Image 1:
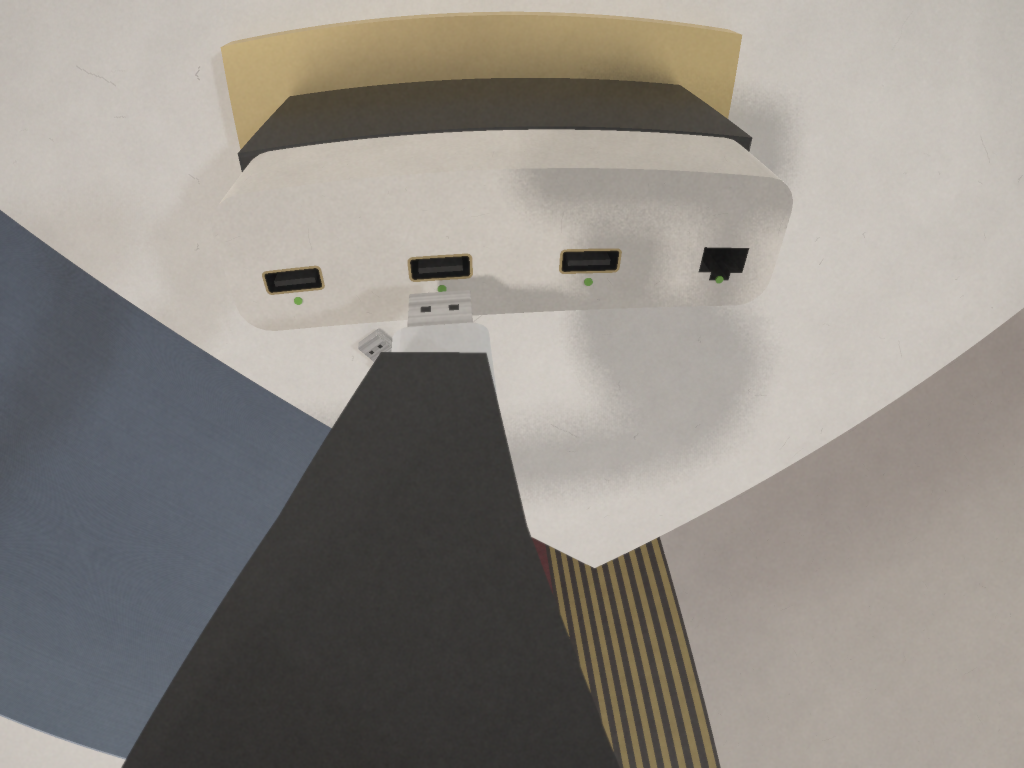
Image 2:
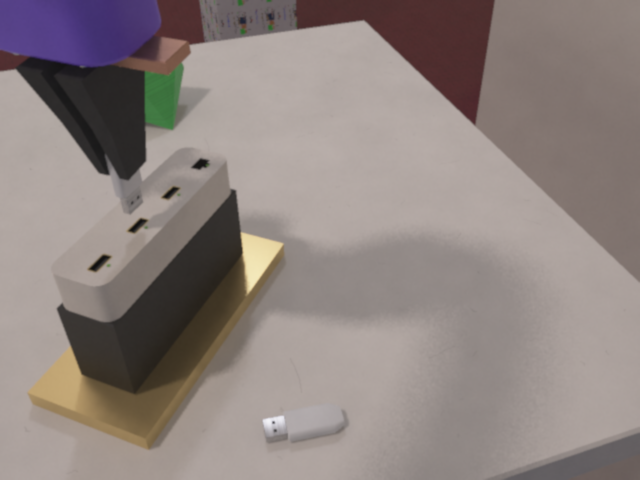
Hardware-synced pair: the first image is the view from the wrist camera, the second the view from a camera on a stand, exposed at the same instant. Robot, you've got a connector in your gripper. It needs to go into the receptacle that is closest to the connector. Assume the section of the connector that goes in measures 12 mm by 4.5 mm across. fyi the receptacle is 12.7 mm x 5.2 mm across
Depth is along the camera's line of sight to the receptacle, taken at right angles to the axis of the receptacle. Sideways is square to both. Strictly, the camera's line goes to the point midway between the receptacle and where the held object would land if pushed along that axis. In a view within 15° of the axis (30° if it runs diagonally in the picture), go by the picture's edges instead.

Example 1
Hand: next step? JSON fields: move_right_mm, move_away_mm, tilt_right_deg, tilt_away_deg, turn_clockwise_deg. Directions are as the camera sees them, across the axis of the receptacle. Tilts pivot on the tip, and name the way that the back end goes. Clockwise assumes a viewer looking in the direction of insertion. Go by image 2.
{"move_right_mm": -0.1, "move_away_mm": 0.1, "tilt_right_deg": 0, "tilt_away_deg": 0, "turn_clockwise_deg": 0}
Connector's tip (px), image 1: [440, 300]
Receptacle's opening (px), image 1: [440, 267]
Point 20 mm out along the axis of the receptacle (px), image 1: [440, 324]
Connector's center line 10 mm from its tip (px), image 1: [440, 331]
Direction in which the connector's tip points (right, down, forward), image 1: [-0.11, -0.70, 0.70]
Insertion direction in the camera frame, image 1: [-0.11, -0.70, 0.70]
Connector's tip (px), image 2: [133, 207]
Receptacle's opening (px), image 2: [137, 225]
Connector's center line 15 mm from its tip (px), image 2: [128, 184]
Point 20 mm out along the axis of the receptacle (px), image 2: [130, 195]
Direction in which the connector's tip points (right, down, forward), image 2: [0.01, 0.78, 0.63]
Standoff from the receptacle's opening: 12 mm
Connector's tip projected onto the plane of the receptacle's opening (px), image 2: [137, 225]
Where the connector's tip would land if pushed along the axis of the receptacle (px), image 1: [440, 268]
